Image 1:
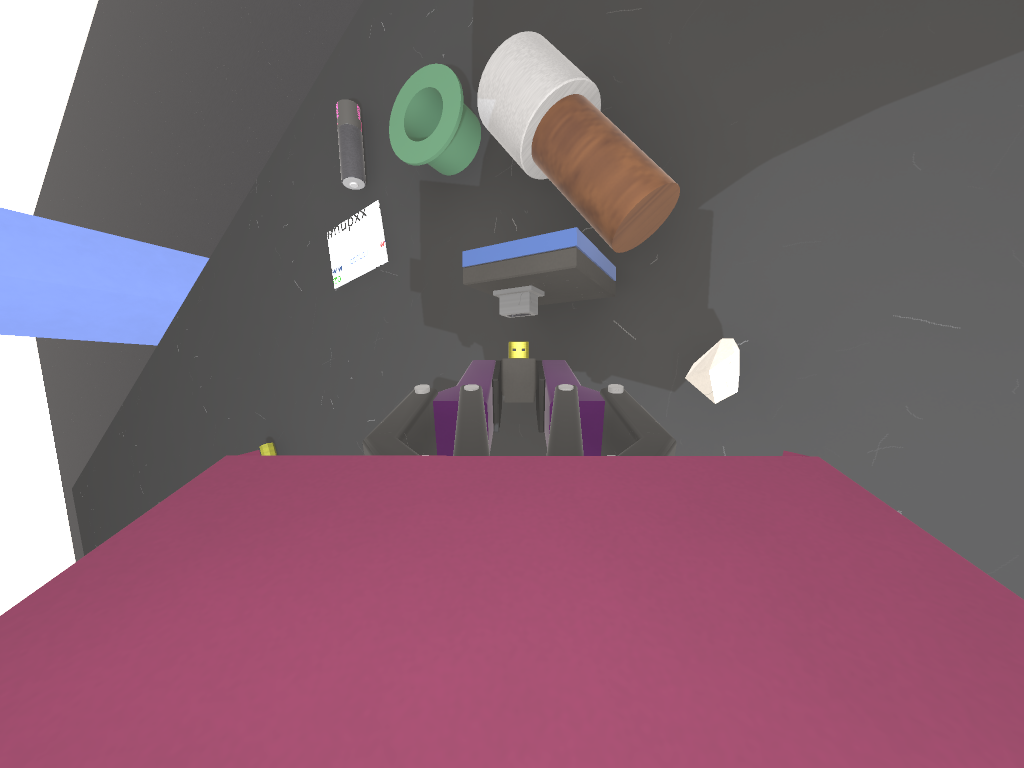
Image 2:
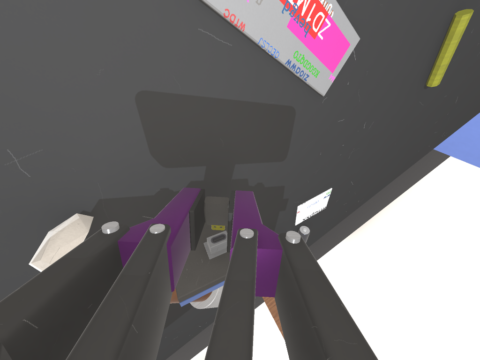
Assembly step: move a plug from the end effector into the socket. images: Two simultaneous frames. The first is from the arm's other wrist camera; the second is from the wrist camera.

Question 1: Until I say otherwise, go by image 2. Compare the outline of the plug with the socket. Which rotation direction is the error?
Clockwise

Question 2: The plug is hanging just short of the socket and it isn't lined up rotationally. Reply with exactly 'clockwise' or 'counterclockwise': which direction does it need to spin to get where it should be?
counterclockwise
